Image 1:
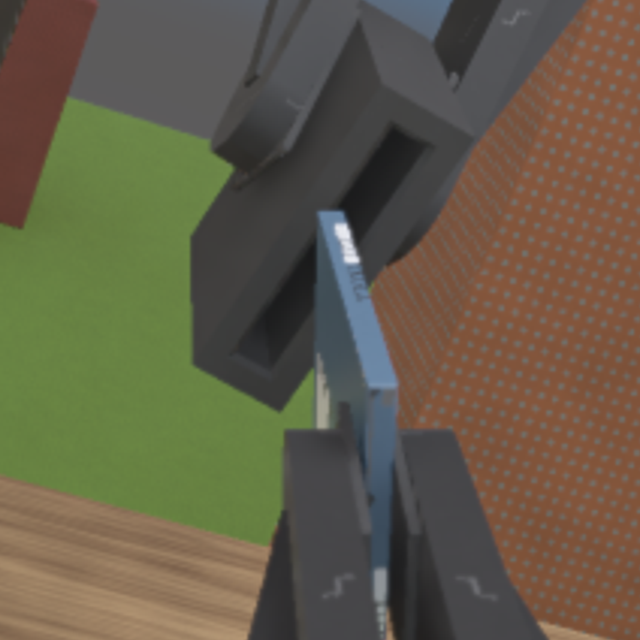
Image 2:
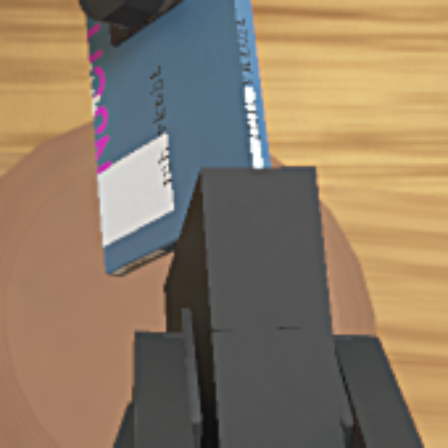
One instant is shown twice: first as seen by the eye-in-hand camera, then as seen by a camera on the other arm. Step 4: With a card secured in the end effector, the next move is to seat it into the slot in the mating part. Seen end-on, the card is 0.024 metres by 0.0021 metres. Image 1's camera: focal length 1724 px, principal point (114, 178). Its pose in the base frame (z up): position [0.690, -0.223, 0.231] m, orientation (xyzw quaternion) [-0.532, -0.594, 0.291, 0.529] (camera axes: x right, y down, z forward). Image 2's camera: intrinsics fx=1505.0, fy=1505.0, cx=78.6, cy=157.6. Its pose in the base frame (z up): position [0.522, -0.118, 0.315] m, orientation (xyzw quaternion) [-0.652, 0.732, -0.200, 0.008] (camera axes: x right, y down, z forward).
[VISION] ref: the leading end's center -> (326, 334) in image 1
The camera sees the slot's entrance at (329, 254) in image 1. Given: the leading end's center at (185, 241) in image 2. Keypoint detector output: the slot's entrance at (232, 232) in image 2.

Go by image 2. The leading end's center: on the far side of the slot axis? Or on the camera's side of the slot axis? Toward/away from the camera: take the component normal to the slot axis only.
far side
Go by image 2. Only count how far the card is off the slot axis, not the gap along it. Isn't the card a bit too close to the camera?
No
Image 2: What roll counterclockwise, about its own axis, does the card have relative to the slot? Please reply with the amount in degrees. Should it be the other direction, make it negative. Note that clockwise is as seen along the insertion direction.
31
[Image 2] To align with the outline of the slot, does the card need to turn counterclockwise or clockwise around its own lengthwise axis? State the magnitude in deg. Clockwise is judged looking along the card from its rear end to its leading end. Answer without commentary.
clockwise, 31 degrees
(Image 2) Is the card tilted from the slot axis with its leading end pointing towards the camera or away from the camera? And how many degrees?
away, 1 degree
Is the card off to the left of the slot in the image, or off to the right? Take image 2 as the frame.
It's off to the left.
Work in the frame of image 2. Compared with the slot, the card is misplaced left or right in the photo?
Left
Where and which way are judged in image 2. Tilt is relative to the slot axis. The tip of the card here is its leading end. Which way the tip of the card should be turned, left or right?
It should be turned to the left.
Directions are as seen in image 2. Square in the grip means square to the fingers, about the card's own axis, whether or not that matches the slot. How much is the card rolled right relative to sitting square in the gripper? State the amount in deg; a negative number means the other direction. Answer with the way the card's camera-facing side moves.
0
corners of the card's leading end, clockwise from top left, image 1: (317, 210), (342, 210), (334, 451), (311, 451)
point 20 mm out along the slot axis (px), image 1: (349, 357)
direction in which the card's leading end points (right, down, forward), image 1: [0.00, -0.36, 0.93]
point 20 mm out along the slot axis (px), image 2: (217, 38)
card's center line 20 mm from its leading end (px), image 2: (167, 53)
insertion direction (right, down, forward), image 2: [0.03, 0.92, -0.39]
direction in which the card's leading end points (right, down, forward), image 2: [0.07, 0.93, -0.37]
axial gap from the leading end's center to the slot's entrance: 1.4 mm
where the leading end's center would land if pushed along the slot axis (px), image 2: (186, 255)
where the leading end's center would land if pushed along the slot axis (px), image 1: (325, 327)
